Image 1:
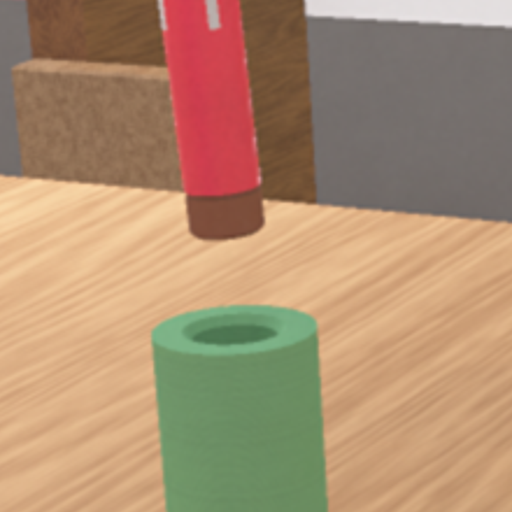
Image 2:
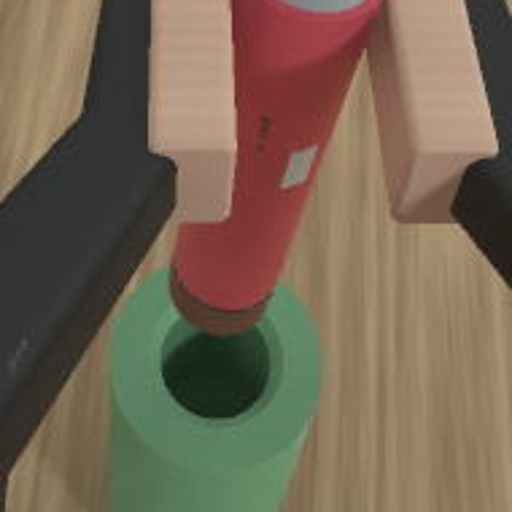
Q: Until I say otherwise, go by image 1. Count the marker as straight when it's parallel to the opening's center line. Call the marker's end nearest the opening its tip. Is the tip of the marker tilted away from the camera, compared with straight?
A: No
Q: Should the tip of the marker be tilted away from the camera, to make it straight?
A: Yes
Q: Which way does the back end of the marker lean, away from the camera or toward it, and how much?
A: Away from the camera, 2 degrees.
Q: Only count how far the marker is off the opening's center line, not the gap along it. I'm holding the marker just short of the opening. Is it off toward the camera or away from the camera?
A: It's off toward the camera.
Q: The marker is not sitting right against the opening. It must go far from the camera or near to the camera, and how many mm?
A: Far from the camera, by 2 mm.
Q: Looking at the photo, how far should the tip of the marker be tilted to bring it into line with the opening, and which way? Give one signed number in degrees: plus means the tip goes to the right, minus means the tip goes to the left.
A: -3°
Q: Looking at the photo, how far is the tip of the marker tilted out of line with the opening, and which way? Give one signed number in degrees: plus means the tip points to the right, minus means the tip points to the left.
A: 3°
